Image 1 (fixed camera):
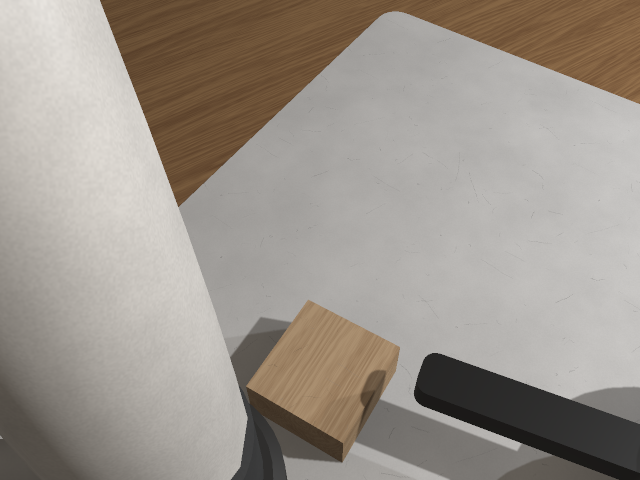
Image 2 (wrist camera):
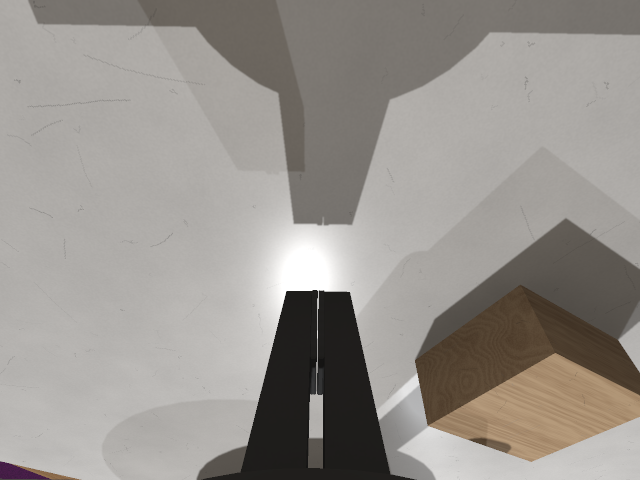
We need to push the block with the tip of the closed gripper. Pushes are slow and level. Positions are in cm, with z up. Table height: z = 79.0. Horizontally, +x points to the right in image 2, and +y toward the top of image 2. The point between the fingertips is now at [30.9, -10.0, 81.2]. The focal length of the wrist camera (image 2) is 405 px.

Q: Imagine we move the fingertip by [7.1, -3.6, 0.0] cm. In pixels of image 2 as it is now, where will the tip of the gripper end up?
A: [520, 377]

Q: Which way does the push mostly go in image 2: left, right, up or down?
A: right

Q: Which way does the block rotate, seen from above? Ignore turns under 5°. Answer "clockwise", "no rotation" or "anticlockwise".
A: clockwise

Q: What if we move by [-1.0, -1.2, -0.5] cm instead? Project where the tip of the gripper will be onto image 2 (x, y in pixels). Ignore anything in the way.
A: [288, 321]
